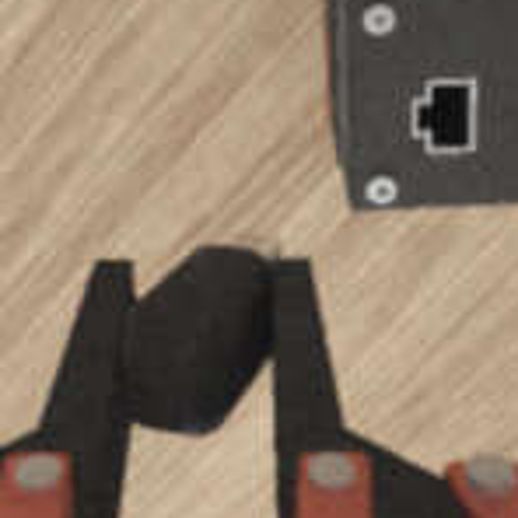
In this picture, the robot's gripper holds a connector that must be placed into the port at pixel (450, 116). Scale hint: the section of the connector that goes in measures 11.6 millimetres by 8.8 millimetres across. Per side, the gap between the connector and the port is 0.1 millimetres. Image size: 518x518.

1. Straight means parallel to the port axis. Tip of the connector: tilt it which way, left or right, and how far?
14° to the left
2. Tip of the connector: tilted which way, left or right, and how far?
14° to the right
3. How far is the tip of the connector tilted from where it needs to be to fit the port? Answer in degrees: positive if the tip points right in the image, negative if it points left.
+14°
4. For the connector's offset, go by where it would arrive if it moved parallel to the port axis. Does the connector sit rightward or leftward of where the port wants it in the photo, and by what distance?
Leftward, 34.1 mm
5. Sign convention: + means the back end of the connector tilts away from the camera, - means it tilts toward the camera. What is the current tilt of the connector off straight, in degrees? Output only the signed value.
-17
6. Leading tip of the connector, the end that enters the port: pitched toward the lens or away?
Away
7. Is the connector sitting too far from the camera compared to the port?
Yes
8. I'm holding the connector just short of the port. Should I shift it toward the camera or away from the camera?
I should shift it toward the camera.
